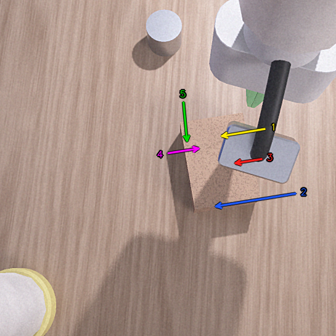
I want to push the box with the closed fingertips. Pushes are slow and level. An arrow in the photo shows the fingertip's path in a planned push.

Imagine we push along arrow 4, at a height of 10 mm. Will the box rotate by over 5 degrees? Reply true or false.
true
